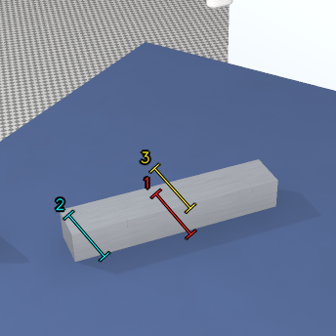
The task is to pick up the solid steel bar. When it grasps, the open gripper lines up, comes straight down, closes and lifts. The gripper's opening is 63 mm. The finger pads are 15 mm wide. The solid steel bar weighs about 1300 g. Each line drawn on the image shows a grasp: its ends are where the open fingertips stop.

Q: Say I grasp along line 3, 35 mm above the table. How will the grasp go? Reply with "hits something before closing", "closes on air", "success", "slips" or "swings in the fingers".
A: closes on air
